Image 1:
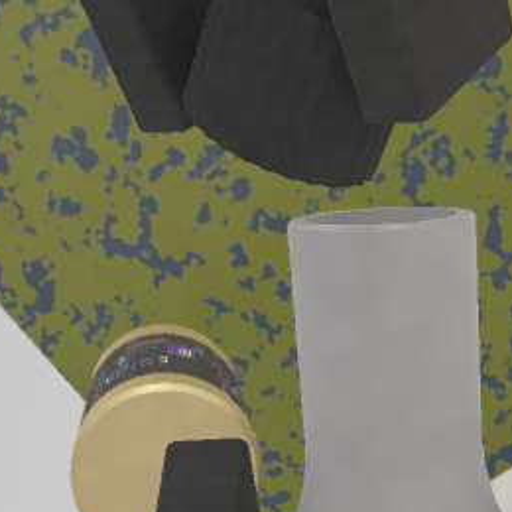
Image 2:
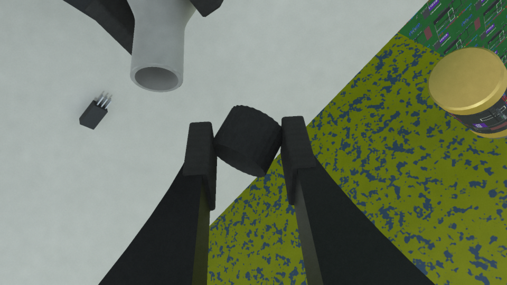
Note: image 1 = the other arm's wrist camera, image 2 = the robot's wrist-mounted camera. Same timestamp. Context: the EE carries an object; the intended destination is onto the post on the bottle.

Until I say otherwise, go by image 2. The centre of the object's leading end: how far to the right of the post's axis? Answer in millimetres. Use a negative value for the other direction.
30.2
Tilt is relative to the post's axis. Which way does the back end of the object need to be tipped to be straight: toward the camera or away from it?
The back end needs to be tipped toward the camera.
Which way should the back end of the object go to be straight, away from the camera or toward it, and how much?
Toward the camera, 4 degrees.
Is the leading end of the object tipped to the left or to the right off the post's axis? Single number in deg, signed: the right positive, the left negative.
30
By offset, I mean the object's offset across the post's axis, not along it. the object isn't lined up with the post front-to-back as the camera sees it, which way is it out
back, away from the camera
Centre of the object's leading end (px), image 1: [281, 134]
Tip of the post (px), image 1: [381, 216]
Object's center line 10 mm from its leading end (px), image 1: [314, 37]
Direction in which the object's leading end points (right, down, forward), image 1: [-0.38, 0.72, 0.58]
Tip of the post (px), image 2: [156, 79]
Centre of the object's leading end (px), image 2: [258, 123]
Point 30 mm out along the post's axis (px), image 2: [150, 184]
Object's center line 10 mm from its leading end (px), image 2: [244, 148]
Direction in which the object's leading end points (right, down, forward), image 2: [0.46, -0.83, 0.33]
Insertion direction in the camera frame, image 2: [-0.06, -0.92, 0.38]
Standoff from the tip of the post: 5.3 mm
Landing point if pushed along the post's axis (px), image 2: [257, 109]
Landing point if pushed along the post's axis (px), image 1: [285, 189]
